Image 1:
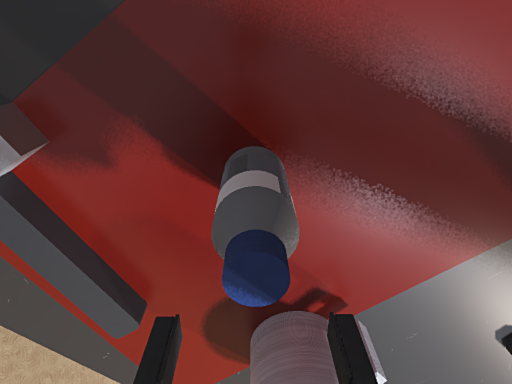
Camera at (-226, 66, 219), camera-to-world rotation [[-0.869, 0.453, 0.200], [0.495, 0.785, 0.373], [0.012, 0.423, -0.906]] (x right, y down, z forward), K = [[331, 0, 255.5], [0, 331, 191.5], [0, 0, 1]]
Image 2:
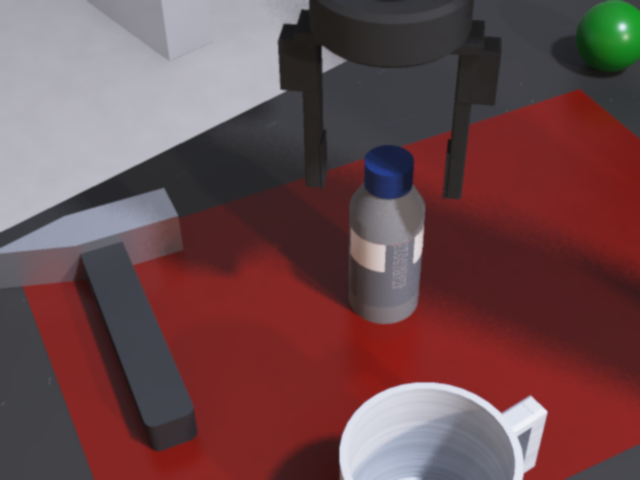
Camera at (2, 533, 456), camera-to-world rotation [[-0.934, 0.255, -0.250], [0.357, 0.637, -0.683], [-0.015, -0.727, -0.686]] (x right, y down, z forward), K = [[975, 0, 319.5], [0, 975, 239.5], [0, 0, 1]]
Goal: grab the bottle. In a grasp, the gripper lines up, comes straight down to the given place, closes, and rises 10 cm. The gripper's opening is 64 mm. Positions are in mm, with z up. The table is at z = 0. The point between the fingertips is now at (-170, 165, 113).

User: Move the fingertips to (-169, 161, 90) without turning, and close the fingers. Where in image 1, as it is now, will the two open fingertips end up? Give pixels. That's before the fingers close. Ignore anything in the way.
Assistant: (183, 285) and (312, 283)

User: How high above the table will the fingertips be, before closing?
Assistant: 90 mm

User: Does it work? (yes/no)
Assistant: no

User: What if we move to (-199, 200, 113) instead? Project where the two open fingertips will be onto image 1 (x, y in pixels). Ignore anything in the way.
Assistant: (277, 351) and (417, 349)

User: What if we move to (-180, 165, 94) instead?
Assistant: (205, 286) and (337, 284)

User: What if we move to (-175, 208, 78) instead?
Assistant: (243, 321) and (353, 320)

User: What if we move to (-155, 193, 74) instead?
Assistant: (200, 312) and (310, 311)
